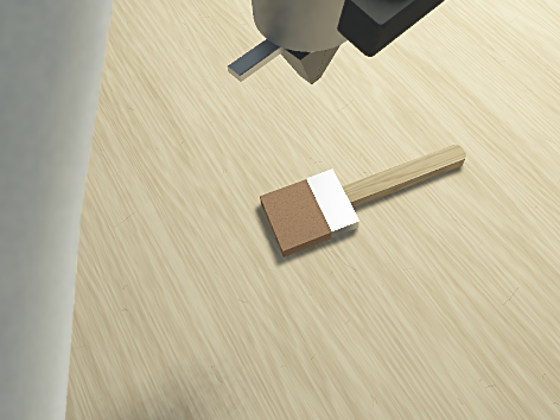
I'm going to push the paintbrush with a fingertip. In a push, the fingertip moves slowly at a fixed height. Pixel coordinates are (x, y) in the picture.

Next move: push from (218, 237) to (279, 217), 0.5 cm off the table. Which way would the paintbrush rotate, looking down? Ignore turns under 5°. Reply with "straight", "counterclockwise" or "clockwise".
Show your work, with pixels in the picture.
In the picture, it goes mostly right.
The center of mass is at (346, 197).
The push's line passes through the center of mass.
Pushing right, through the center of mass, slides it with almost no turn.
Answer: straight
